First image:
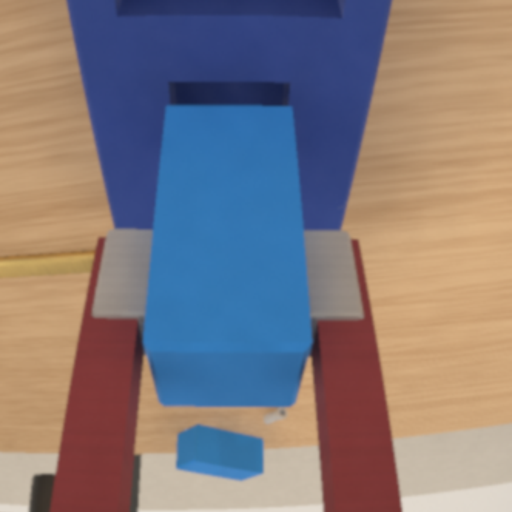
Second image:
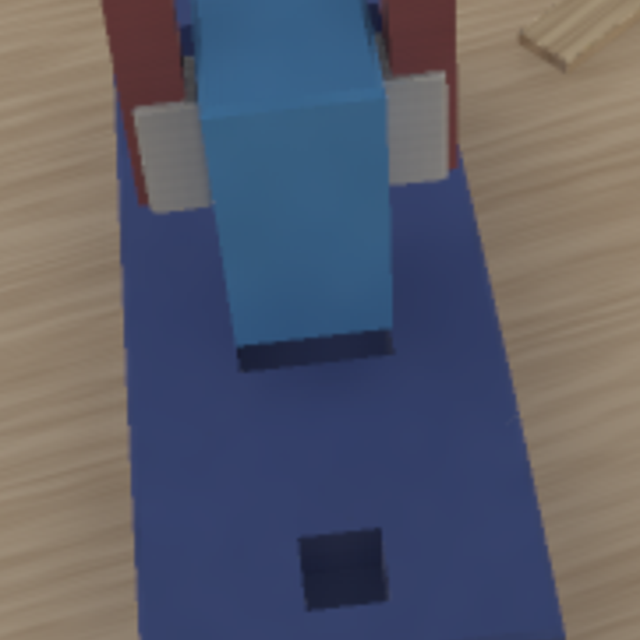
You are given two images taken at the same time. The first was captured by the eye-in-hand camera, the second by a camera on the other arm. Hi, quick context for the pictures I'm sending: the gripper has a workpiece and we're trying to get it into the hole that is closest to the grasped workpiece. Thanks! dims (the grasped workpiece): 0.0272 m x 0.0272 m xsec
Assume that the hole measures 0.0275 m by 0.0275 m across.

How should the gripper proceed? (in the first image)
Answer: It's lined up and straight, so push it straight in.
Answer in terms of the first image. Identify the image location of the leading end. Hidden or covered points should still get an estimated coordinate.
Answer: (228, 146)
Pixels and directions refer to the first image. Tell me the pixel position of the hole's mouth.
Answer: (229, 125)
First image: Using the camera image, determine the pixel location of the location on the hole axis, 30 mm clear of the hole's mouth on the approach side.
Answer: (228, 224)
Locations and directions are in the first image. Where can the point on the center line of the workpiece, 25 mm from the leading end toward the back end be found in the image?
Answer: (228, 231)
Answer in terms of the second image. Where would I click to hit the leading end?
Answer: (306, 280)
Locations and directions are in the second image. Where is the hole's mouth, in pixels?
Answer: (308, 302)
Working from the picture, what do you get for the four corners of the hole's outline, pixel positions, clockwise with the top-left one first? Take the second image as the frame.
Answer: (227, 253), (374, 236), (394, 354), (239, 373)
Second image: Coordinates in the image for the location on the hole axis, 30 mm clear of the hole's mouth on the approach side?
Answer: (298, 193)
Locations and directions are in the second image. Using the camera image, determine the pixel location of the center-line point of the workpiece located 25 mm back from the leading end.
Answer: (297, 187)
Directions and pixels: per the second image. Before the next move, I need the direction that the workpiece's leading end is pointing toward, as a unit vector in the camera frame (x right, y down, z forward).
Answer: [0.09, 0.61, 0.79]
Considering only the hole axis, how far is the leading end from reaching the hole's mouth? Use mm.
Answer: 7 mm
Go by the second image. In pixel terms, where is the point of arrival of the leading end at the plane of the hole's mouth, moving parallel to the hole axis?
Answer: (308, 303)
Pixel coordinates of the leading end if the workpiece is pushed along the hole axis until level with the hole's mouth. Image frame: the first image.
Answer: (229, 126)
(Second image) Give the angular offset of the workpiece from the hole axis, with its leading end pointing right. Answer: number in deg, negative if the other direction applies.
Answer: 0
